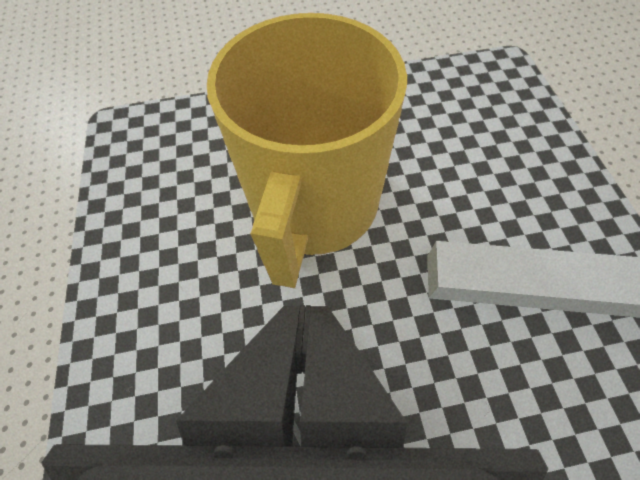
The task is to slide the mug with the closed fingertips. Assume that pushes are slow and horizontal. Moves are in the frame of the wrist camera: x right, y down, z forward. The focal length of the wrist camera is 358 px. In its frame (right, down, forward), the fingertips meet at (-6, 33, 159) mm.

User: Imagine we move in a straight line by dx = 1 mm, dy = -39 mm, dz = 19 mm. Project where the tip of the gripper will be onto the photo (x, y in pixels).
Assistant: (308, 228)

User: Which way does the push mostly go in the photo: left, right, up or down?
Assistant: up

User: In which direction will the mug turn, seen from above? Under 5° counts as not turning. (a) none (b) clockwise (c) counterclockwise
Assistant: a
